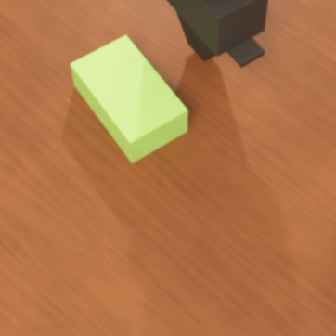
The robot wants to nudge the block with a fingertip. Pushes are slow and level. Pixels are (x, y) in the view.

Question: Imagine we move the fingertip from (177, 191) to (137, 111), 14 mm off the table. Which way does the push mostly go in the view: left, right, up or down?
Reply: up

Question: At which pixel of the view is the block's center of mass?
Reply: (128, 97)

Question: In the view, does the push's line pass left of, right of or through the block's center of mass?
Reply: Through it

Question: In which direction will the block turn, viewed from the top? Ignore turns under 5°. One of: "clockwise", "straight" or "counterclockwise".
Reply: straight
